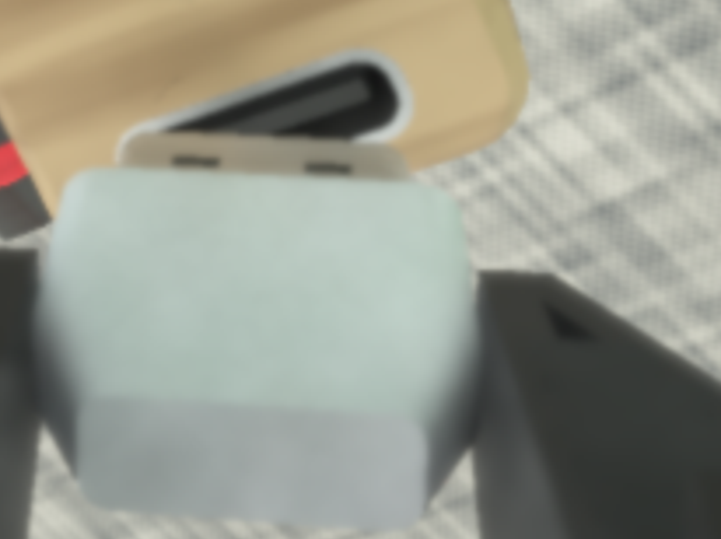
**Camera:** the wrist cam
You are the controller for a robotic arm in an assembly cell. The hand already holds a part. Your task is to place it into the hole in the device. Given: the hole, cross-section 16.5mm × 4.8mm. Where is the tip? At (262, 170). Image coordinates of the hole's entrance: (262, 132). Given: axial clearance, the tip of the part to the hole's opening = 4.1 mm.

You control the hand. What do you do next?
Roll the part 24 deg counterclockwise, as seen from its tail end. Then guide it straight in.

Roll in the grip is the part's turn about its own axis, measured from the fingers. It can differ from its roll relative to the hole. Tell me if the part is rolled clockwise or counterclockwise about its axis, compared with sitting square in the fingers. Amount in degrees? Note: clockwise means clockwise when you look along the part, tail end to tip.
0 deg

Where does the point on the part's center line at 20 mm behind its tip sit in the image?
(252, 398)

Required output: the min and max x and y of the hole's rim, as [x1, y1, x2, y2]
[130, 60, 397, 201]

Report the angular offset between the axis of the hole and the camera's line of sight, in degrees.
31 deg

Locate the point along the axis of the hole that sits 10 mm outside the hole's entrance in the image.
(260, 231)

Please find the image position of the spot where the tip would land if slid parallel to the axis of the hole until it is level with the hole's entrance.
(263, 131)

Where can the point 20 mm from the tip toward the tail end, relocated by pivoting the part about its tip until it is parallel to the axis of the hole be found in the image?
(257, 411)
